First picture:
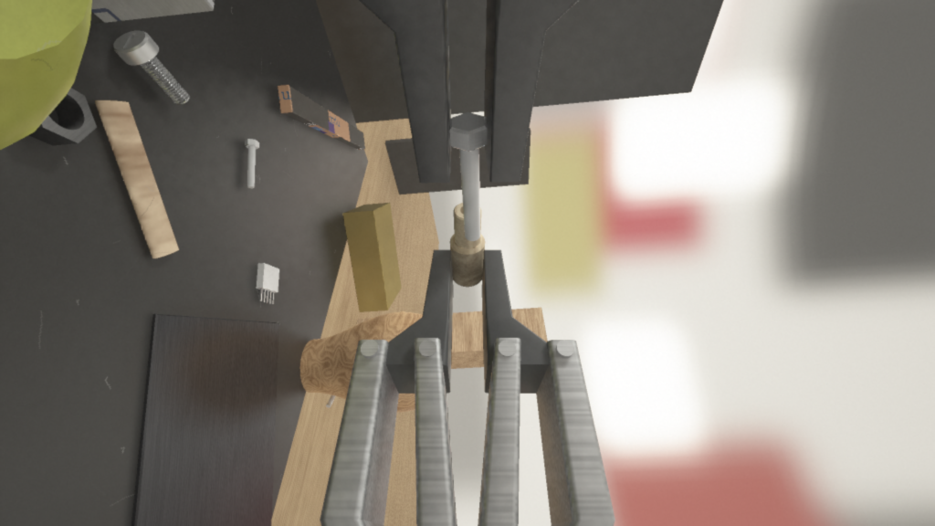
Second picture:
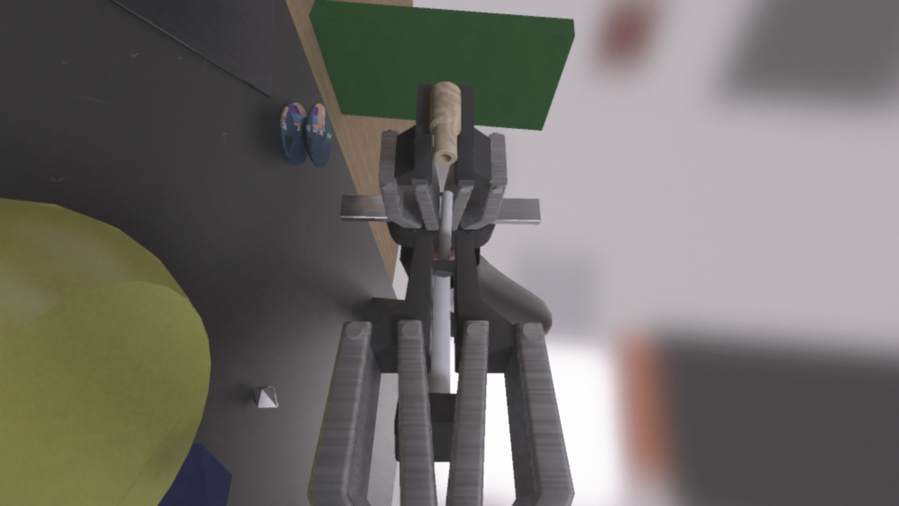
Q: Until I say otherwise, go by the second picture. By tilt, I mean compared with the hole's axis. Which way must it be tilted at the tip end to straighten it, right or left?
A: left
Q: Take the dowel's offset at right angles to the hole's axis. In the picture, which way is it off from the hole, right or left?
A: right
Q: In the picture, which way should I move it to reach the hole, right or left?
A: left
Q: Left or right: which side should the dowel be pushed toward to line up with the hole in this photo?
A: left
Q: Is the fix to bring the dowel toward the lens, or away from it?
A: Toward the lens, 15.4 mm.
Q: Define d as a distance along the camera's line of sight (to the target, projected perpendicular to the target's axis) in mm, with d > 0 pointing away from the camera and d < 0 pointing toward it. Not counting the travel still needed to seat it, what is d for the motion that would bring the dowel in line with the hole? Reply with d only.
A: -15.4
